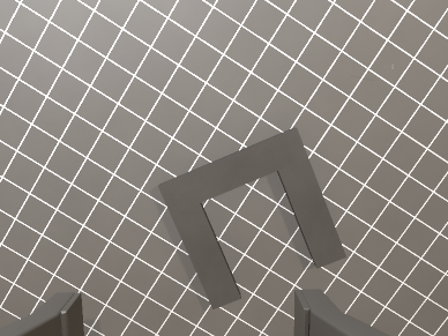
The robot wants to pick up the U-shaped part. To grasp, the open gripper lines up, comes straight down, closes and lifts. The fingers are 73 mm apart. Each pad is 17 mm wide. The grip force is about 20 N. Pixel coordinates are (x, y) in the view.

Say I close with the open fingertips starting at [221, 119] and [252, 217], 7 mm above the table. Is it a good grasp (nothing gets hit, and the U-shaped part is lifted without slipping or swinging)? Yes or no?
Yes
